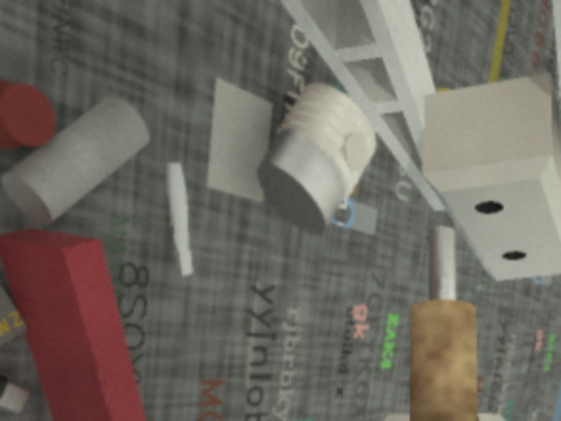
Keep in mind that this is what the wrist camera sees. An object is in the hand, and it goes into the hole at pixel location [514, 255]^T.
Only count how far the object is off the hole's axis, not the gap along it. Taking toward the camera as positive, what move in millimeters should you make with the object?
-26.2 mm
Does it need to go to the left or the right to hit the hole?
right
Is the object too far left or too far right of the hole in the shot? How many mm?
Left, 13.6 mm
